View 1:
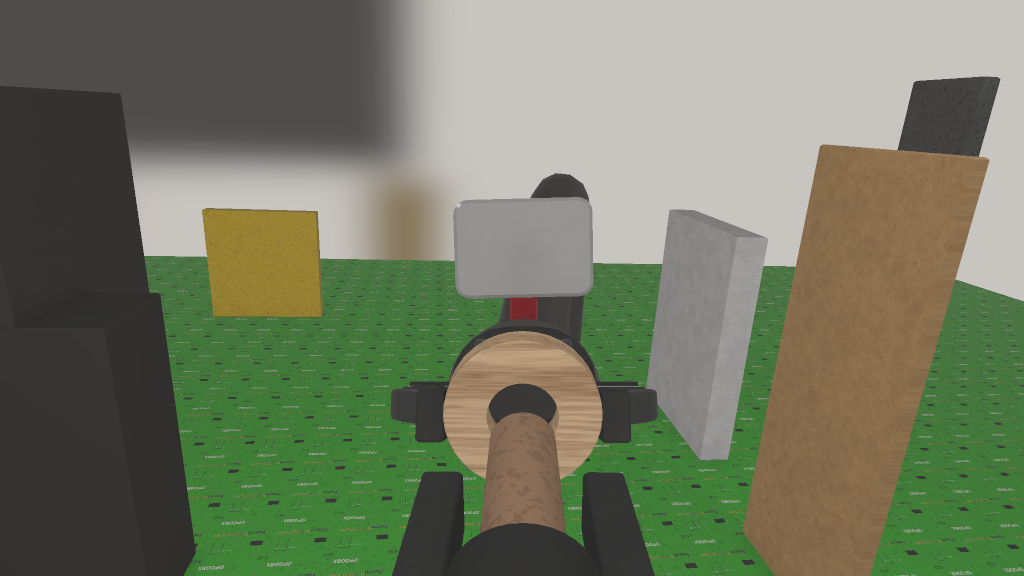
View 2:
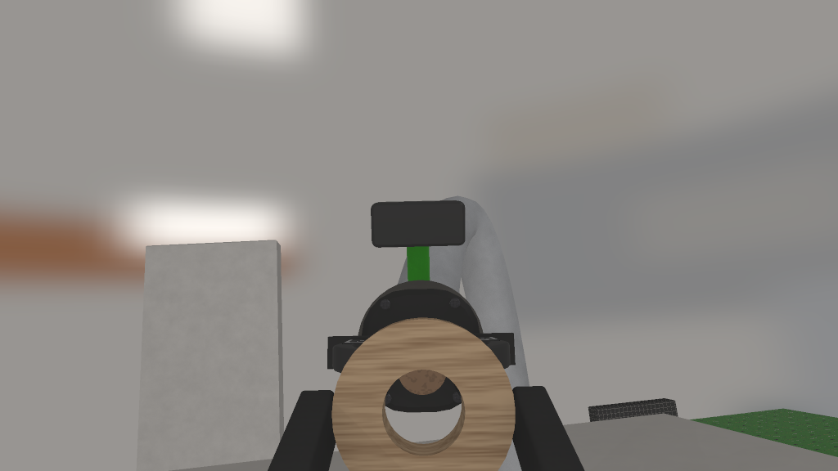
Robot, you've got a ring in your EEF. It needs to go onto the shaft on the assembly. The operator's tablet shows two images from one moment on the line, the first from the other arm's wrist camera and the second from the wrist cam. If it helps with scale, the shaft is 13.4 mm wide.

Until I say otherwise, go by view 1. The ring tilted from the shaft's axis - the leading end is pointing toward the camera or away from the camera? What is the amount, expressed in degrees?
toward, 1°

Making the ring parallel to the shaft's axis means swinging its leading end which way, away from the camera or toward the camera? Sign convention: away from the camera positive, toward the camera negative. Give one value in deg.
1

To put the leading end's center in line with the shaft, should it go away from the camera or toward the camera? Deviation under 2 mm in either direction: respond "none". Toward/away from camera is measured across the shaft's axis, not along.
toward

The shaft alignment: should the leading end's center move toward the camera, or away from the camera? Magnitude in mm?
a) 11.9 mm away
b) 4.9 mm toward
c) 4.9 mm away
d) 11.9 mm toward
b
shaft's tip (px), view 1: (522, 442)
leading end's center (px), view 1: (522, 417)
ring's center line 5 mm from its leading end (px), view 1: (522, 408)
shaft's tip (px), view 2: (422, 369)
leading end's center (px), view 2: (423, 403)
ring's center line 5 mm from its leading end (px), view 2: (423, 408)
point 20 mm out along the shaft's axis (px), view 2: (422, 380)
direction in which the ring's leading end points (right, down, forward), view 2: [0.00, 0.13, 0.99]
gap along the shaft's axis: 20.5 mm
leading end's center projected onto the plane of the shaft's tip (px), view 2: (422, 388)
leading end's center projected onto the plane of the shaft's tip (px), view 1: (522, 464)

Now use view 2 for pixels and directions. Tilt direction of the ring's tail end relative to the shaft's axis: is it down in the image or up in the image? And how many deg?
down, 1°
